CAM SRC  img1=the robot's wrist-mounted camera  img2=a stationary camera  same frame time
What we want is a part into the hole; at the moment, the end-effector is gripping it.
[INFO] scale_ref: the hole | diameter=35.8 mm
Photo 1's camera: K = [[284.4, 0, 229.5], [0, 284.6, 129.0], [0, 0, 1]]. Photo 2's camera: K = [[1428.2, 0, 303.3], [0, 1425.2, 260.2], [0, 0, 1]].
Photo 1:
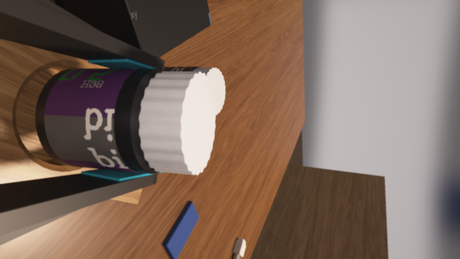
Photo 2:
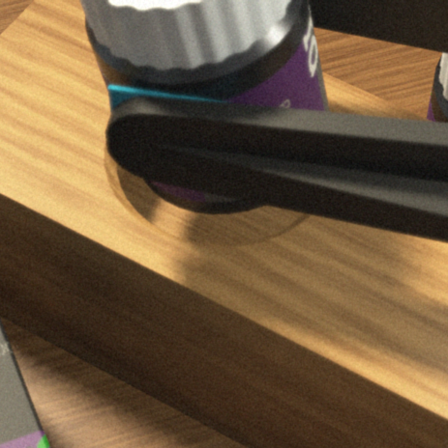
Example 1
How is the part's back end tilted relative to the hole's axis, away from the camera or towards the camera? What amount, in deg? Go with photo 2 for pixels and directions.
away, 1 degree
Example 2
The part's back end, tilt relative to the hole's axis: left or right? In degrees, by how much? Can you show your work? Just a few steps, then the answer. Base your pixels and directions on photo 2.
Leading end at [234, 142]
30 mm back along its center line: [197, 15]
If it were straight, that would be at [236, 14]
The difference has a component of 38.5 px left
At about 6.62 px/mm, that's 38.5 / 6.62 = 5.8 mm
Its back end leans asin(5.8 / 30) = 11° that way, so its leading end points right
=> left, 11 degrees
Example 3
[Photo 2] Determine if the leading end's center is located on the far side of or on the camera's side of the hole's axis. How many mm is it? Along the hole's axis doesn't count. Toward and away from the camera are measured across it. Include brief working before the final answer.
Photo 2: leading end at [234, 142], hole at [221, 153]
Photo 1: leading end at [73, 117], hole at [73, 116]
Let g be the gap along the axis, d the offset away from photo 2's camera, and s the offset to the right in photo 2
s ≈ 2.2 mm
In photo 2 it looks 1.7 mm out along the axis: 0.64 g + 0.77 d - 0.01 s = 1.7
In photo 1 it looks 0.2 mm across the axis (down is positive): 0.98 d + 0.22 s = 0.2
Solving: g = 3.0 mm, d = -0.3 mm
=> camera's side, 0.3 mm
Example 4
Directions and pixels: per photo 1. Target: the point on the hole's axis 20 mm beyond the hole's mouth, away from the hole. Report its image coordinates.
[114, 120]
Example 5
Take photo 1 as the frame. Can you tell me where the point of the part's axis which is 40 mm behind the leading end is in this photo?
[180, 122]
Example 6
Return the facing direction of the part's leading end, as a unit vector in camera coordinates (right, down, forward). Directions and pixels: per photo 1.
[-0.97, -0.05, 0.23]
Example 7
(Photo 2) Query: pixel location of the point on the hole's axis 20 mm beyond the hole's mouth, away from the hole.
[221, 72]
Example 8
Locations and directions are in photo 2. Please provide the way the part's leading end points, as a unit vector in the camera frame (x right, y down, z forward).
[0.15, 0.58, 0.80]
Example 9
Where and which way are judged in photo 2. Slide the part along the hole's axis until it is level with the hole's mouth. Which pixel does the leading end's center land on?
[234, 154]
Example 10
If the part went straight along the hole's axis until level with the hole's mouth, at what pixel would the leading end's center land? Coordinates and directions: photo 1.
[67, 116]
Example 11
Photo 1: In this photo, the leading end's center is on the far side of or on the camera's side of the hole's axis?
camera's side
